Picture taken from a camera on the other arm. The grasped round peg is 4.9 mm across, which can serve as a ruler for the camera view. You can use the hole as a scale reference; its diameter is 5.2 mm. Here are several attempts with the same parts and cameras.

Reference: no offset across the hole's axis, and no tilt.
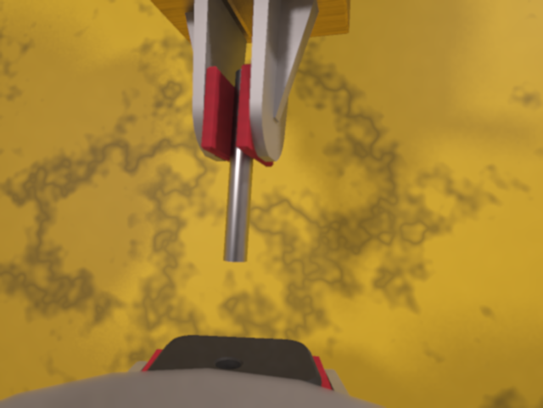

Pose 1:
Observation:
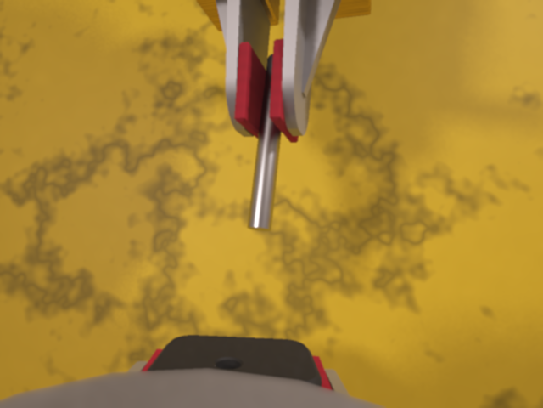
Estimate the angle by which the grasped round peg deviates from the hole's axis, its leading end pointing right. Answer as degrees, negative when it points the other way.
-3
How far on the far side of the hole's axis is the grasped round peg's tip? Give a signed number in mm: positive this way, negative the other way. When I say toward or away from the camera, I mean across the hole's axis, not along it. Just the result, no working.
-1
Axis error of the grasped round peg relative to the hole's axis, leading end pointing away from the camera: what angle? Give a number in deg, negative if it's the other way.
-9
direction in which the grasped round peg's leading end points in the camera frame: [-0.10, 0.97, -0.22]
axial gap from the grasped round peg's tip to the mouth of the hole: 27 mm

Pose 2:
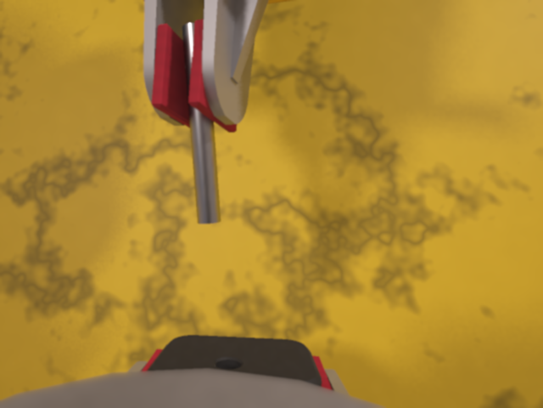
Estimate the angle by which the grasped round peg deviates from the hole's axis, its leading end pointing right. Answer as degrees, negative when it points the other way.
8
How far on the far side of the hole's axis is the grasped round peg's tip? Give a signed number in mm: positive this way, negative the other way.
3
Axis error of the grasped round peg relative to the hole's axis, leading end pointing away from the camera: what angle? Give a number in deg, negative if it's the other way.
8
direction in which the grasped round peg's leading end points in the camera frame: [0.06, 0.99, 0.10]
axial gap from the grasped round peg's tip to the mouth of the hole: 28 mm

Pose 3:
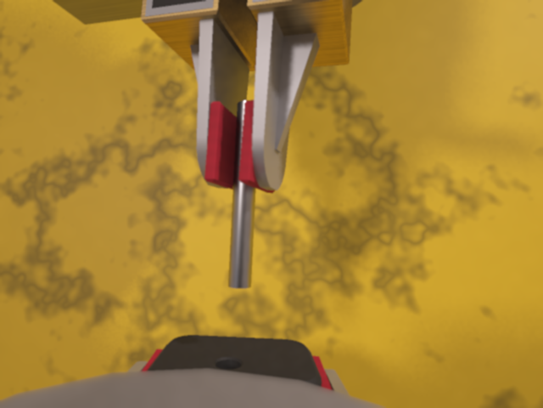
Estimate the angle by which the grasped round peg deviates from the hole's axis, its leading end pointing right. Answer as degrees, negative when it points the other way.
1
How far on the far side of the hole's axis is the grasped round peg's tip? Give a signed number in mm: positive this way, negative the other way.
3
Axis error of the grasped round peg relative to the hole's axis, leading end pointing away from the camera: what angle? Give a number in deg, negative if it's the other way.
0
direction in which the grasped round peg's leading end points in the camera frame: [-0.04, 1.00, -0.05]
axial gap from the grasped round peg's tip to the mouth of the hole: 15 mm

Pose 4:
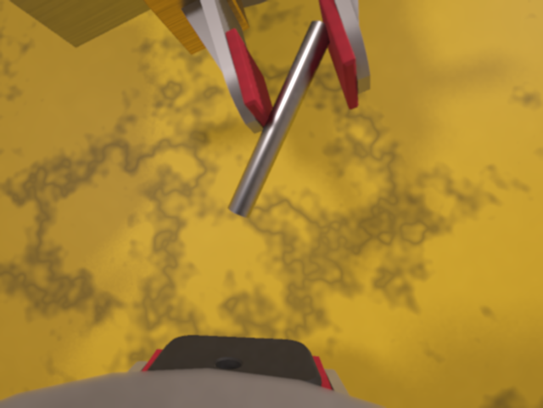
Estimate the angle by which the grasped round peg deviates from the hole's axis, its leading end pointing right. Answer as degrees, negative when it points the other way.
-20
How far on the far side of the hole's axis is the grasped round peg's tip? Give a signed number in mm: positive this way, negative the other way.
0
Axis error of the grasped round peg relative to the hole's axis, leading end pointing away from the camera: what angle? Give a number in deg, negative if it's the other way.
14
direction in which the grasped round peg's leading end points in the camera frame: [-0.42, 0.90, 0.13]
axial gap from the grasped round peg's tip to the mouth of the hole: 30 mm

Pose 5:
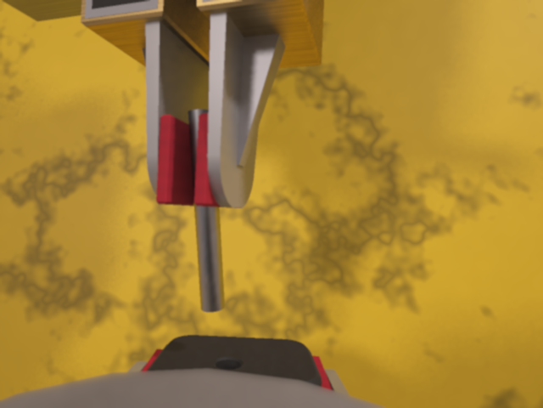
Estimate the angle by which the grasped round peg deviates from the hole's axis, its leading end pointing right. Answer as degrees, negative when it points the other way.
7
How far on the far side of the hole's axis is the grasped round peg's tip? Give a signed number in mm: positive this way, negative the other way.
1
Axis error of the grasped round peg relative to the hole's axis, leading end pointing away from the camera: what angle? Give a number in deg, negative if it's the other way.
9
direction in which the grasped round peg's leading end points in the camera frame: [0.04, 0.99, 0.11]
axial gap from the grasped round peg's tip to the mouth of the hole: 11 mm

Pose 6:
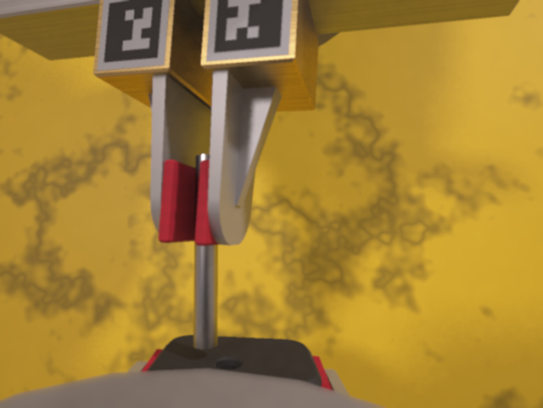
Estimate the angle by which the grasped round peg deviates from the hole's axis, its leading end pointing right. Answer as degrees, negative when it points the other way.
4
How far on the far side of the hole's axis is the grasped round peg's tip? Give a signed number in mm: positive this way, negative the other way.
2
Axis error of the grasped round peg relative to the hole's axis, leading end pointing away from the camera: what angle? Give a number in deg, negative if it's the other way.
-1
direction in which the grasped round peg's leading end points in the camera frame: [0.01, 1.00, -0.08]
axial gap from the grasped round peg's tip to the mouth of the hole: 3 mm

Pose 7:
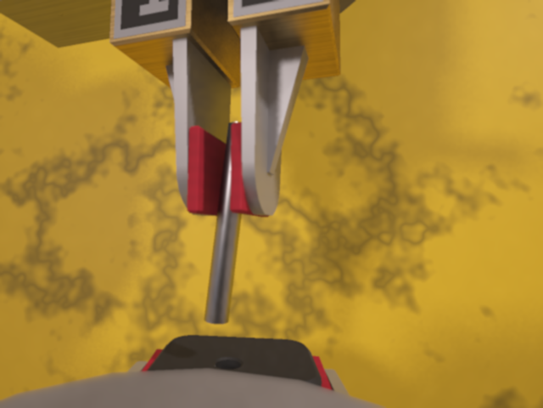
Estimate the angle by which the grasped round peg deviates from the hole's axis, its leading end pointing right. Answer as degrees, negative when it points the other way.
-3
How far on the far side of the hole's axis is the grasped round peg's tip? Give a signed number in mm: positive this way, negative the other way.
-1
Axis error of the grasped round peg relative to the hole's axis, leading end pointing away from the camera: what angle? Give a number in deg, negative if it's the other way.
2
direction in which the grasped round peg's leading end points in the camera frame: [-0.12, 0.99, -0.04]
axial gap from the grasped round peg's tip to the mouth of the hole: 9 mm
